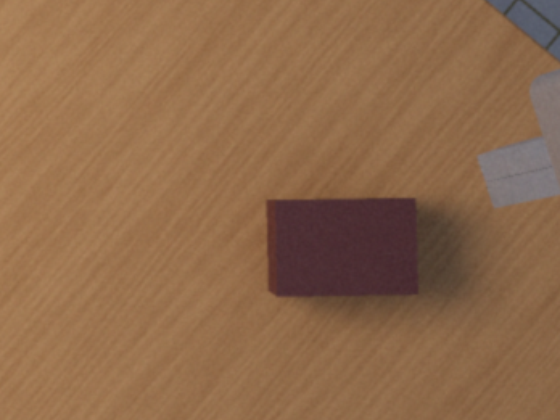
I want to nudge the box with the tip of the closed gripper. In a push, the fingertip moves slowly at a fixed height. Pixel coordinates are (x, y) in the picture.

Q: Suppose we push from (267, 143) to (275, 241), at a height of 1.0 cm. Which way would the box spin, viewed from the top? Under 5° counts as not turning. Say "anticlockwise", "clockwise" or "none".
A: anticlockwise
